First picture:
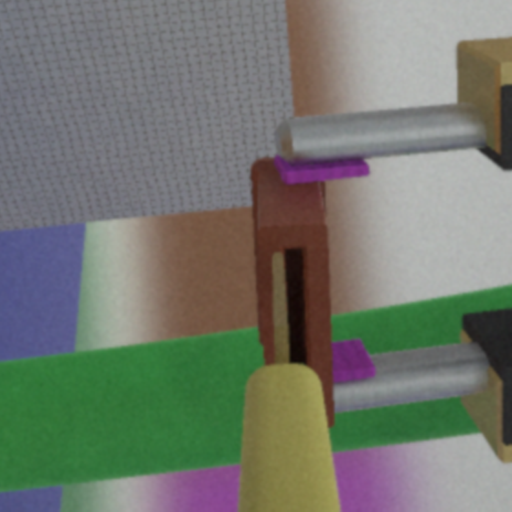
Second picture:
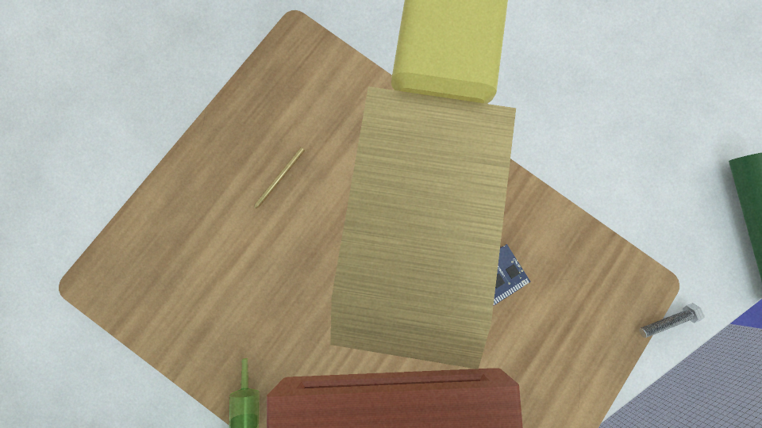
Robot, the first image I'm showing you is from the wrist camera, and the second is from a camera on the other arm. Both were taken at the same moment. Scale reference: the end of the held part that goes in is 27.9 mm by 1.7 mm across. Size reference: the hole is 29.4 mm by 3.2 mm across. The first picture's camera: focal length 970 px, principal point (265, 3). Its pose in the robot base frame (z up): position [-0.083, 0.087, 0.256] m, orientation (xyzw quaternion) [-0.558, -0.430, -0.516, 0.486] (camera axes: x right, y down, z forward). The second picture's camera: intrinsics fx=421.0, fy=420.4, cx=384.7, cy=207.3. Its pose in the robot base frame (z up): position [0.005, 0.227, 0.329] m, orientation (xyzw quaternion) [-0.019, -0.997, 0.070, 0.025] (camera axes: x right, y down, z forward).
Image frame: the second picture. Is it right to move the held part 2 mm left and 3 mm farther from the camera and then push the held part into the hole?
No. That move goes the wrong way. Swing the held part's tail end 11° left, pivoting on its tip. Move the held part 2 mm left and 3 mm closer to the camera. Then slide it straight in.
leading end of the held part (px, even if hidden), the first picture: (280, 327)
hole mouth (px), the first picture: (296, 328)
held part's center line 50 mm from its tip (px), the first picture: (286, 448)
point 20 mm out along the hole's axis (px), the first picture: (301, 391)
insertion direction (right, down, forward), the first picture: [-0.01, -0.16, 0.99]
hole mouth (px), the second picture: (392, 381)
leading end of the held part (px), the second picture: (403, 356)
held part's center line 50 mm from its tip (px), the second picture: (443, 85)
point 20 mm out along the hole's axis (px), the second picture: (387, 258)
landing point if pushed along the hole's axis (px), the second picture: (404, 376)
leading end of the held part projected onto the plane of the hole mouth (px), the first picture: (280, 318)
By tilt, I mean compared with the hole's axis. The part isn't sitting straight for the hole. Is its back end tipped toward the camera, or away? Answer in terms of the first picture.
Toward
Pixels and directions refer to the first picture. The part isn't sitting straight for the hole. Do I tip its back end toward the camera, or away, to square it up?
Away
